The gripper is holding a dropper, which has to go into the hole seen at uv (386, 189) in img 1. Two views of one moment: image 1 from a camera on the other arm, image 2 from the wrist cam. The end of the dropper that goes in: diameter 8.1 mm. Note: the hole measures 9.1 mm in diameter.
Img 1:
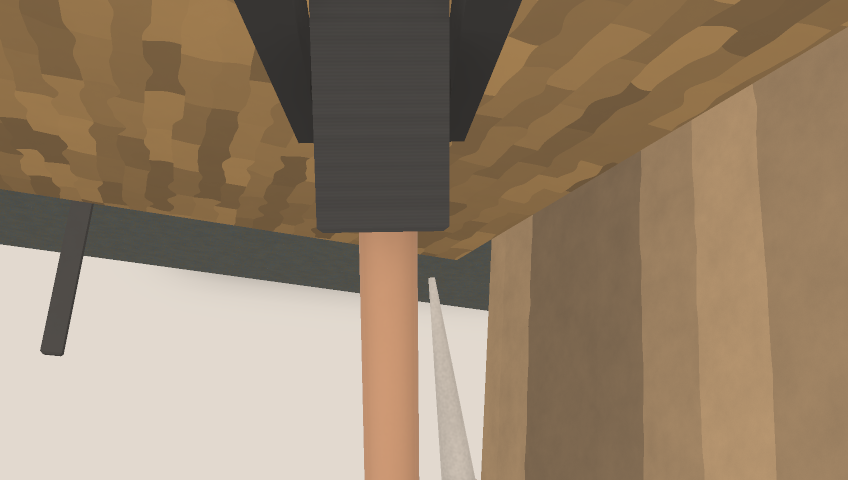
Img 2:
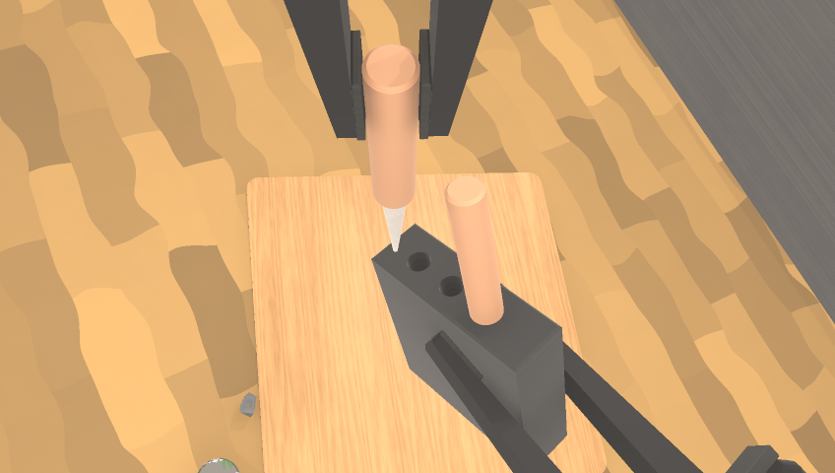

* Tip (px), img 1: (431, 277)
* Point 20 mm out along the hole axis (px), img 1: (387, 268)
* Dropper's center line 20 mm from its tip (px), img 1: (442, 359)
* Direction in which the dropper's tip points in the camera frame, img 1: [-0.13, -0.97, 0.18]
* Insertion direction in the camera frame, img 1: [-0.01, -0.98, -0.19]
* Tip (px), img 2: (395, 249)
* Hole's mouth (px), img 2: (418, 261)
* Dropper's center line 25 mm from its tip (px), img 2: (394, 222)
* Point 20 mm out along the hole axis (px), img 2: (409, 226)
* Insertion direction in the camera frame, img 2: [0.17, 0.64, 0.75]
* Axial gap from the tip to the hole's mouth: 21.3 mm
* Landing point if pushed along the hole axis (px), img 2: (406, 286)
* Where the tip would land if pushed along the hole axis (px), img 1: (431, 192)
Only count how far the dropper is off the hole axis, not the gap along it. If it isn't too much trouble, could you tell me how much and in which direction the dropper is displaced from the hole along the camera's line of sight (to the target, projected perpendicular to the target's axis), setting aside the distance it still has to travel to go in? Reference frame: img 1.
4.6 mm toward the camera
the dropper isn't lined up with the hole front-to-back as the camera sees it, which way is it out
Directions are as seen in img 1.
forward, toward the camera
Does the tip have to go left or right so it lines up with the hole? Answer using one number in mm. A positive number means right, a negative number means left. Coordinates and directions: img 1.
-10.9
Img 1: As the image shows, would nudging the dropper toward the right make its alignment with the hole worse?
Yes
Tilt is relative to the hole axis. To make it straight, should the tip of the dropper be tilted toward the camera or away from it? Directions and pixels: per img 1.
The tip should be tilted 22° toward the camera.
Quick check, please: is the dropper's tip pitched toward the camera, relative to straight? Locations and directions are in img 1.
No
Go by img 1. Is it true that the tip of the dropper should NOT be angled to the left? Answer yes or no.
yes
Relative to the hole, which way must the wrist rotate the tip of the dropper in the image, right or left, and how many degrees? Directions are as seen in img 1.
Right, 7 degrees
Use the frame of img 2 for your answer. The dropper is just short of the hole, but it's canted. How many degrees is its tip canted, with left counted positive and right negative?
+6°
